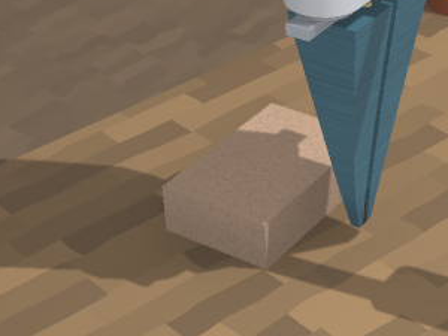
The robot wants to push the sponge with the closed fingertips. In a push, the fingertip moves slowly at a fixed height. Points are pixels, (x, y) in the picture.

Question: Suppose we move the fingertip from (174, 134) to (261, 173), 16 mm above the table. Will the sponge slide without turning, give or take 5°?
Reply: Yes
